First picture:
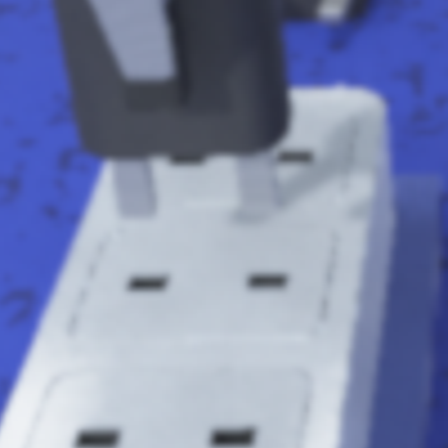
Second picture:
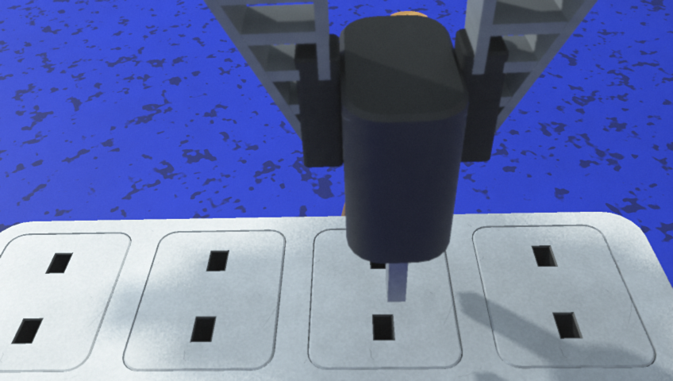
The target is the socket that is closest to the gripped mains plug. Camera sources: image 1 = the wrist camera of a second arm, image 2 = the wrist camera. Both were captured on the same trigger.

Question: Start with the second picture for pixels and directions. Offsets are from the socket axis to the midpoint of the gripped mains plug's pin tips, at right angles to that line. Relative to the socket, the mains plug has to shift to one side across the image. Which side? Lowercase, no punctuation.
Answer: left
